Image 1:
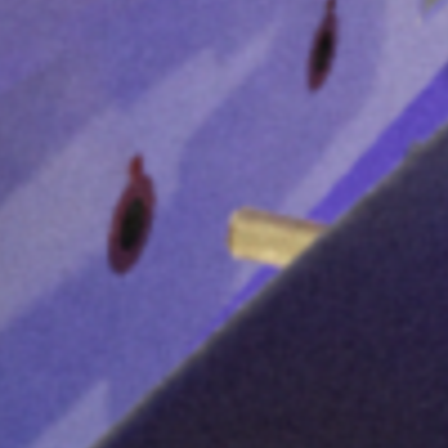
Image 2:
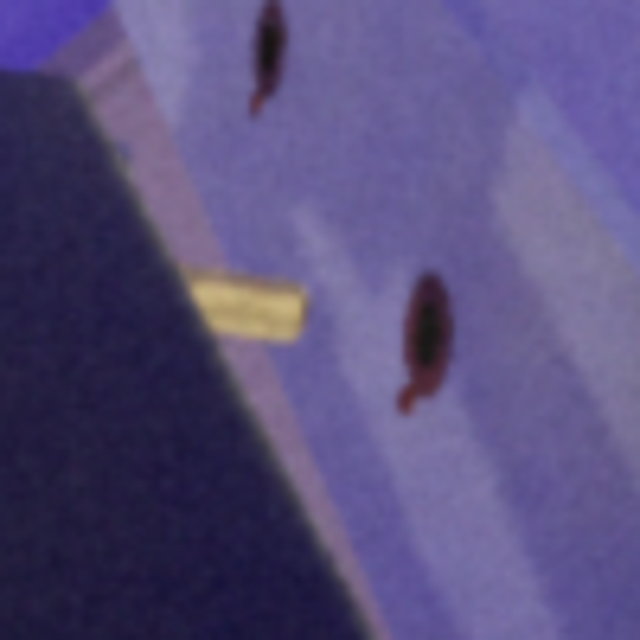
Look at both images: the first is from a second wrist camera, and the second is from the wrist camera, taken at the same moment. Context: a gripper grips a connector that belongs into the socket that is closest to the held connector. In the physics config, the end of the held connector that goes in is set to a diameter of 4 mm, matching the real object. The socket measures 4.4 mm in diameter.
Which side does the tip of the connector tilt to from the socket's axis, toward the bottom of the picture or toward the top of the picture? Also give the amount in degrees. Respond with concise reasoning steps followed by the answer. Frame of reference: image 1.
Tip at (231, 230)
10 mm back along its center line: (354, 255)
If it were straight, that would be at (348, 263)
The difference has a component of 9.9 px toward the top of the picture
At about 13.04 px/mm, that's 9.9 / 13.04 = 0.8 mm
Its tail end leans asin(0.8 / 10) = 5° that way, so its tip points toward the bottom of the picture
Answer: 5° down
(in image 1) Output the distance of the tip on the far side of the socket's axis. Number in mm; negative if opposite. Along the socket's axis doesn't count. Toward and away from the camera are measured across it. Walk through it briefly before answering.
Image 1: tip at (231, 230), socket at (131, 224)
Image 2: tip at (303, 314), socket at (427, 335)
Let g be the gap along the axis, d the offset away from image 1's camera, and s the offset downward in image 1
s ≈ -1.7 mm
In image 1 it looks 7.7 mm out along the axis: 0.92 g + 0.39 d = 7.7
In image 2 it looks -1.2 mm across the axis (down is positive): -0.9 d - 0.43 s = -1.2
Solving: g = 7.5 mm, d = 2.1 mm
Answer: 2.1
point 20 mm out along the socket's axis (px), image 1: (366, 292)
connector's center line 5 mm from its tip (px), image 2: (225, 302)
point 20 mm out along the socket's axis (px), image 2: (119, 328)
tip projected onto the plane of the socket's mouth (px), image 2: (413, 316)
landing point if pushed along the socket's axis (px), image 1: (147, 205)
